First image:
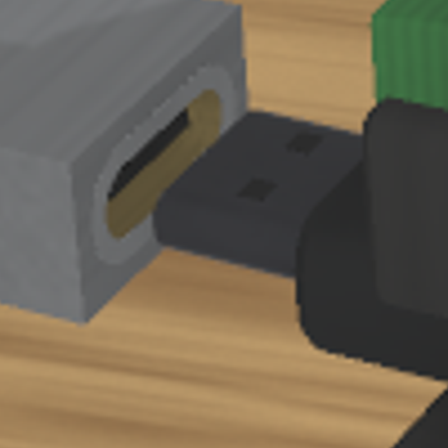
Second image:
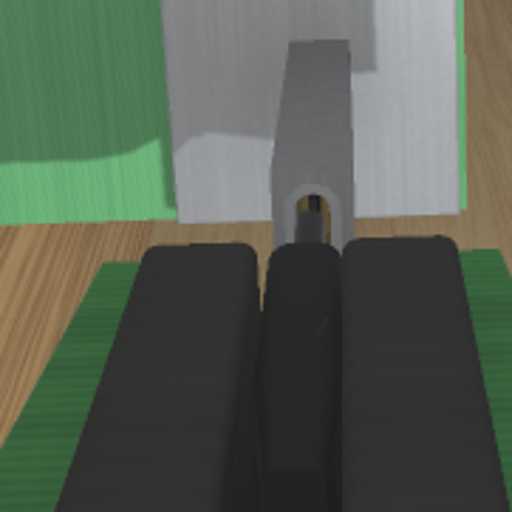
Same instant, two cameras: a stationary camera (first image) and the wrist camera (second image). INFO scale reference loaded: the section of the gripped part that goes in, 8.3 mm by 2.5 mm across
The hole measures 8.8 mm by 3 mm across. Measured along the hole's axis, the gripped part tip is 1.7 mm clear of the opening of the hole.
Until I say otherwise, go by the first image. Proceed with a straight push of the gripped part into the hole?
Yes. It's lined up and straight, so slide it straight in.
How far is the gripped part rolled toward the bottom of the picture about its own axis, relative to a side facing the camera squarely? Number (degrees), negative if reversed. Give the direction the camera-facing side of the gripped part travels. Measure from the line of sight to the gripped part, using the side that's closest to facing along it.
+35
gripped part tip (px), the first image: (204, 176)
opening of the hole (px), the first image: (164, 163)
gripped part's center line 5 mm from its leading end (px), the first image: (323, 204)
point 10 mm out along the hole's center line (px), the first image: (403, 220)
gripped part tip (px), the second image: (311, 252)
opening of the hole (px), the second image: (314, 240)
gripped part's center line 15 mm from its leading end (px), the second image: (304, 391)
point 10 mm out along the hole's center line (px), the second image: (309, 322)
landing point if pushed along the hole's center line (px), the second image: (312, 240)
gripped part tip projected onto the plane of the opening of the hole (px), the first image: (164, 166)
